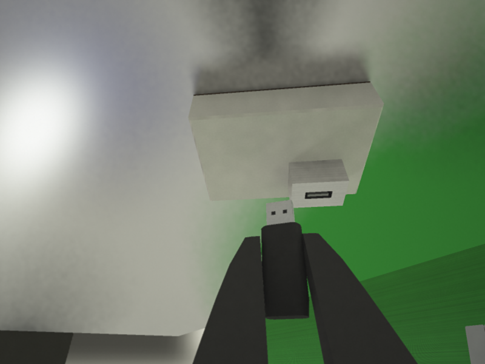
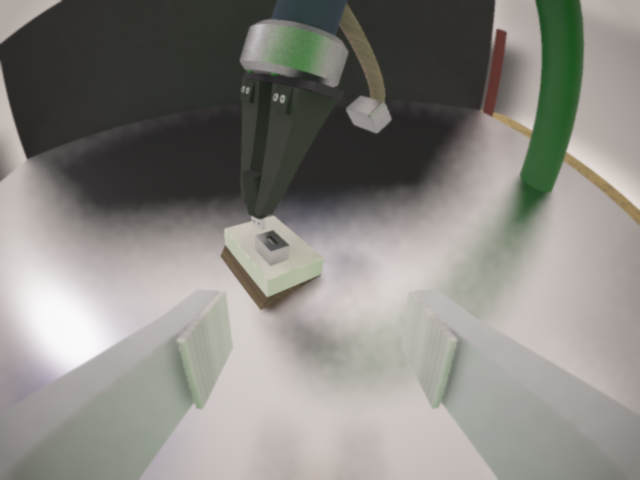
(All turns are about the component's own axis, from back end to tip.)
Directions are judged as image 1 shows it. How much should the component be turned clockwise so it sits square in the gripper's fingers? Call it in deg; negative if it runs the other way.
15
